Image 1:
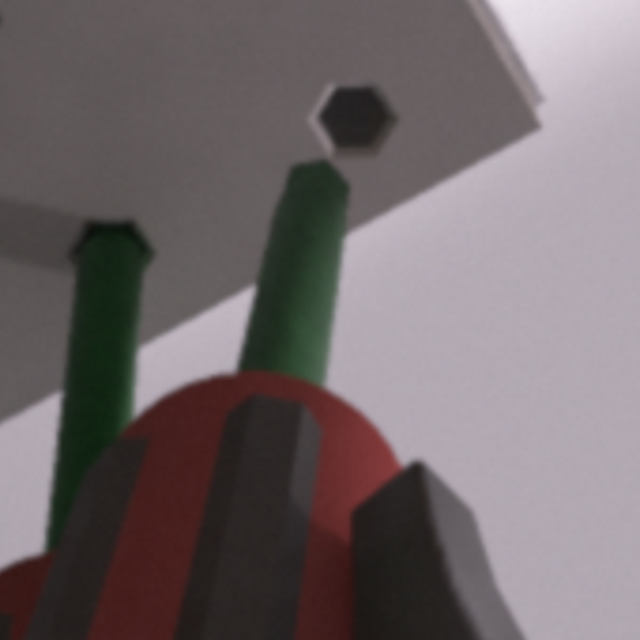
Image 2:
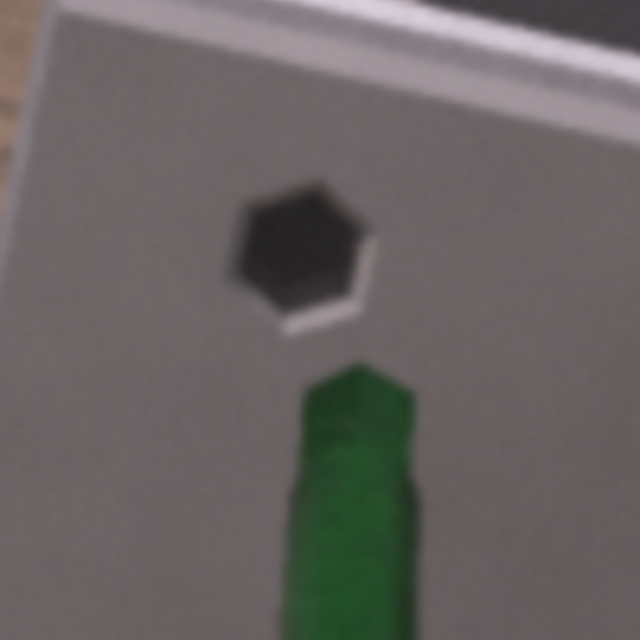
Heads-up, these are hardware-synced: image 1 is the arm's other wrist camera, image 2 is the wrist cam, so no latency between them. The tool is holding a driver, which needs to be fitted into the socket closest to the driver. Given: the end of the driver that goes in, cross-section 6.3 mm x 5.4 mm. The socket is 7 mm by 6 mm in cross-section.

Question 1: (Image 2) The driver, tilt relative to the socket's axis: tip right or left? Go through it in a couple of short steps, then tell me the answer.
Tip at (358, 416)
20 mm back along its center line: (350, 603)
If it were straight, that would be at (367, 537)
The difference has a component of 18.5 px left
At about 22.33 px/mm, that's 18.5 / 22.33 = 0.8 mm
Its tail end leans asin(0.8 / 20) = 2° that way, so its tip points right
So: right

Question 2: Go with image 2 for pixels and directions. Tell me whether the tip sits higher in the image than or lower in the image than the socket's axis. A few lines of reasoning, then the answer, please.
Tip at (358, 416), socket at (301, 258)
Gap along the axis ≈ 18.6 mm
Pushed straight in, it lands at (351, 321)
Its miss has a component of 64.0 px down in the image
Scale that way ≈ 18.63 px/mm
Offset = 64.0 / 18.63 = 3.4 mm
So: lower

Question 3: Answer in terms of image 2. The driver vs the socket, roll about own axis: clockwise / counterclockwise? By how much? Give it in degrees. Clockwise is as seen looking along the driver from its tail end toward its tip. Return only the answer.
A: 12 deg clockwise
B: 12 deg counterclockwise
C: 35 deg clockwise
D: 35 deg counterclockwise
B

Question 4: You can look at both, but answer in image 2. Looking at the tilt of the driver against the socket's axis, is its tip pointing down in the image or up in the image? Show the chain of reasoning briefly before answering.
Tip at (358, 416)
20 mm back along its center line: (350, 603)
If it were straight, that would be at (367, 537)
The difference has a component of 68.4 px down in the image
At about 21.31 px/mm, that's 68.4 / 21.31 = 3.2 mm
Its tail end leans asin(3.2 / 20) = 9° that way, so its tip points up in the image
So: up
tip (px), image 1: (315, 190)
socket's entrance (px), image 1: (353, 119)
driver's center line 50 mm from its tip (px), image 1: (281, 372)
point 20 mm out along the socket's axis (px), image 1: (364, 203)
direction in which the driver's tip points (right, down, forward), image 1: [0.01, -0.21, 0.98]
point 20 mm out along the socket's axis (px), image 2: (304, 356)
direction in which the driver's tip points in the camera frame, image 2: [-0.02, -0.50, 0.87]
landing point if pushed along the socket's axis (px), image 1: (308, 113)
